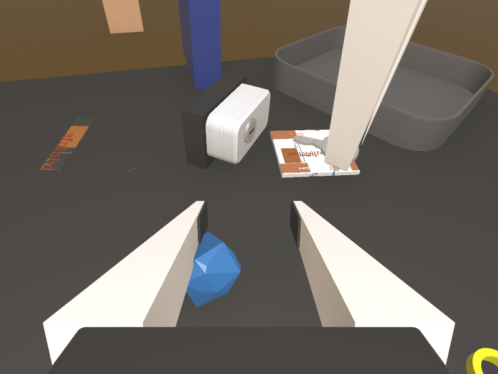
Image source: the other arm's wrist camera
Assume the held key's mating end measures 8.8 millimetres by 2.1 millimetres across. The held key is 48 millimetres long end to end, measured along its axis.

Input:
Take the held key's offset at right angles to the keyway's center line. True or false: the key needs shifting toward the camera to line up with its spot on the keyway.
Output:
True

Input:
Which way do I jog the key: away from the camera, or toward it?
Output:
toward

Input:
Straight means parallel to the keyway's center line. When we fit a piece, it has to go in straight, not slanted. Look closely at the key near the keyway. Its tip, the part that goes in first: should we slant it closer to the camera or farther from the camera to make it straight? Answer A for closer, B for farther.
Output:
B

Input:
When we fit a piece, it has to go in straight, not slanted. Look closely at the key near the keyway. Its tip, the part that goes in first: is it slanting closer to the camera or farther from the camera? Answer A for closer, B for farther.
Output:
A

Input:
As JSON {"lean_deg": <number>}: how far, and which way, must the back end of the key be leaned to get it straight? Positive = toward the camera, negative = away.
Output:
{"lean_deg": 6}

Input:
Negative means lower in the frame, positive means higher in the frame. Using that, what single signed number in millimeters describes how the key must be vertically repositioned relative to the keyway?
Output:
-3 mm

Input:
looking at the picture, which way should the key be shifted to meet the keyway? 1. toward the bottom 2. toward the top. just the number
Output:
1

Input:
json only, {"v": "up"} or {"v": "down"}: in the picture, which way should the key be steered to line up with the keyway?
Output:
{"v": "down"}

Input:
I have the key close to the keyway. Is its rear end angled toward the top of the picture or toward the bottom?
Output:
Top
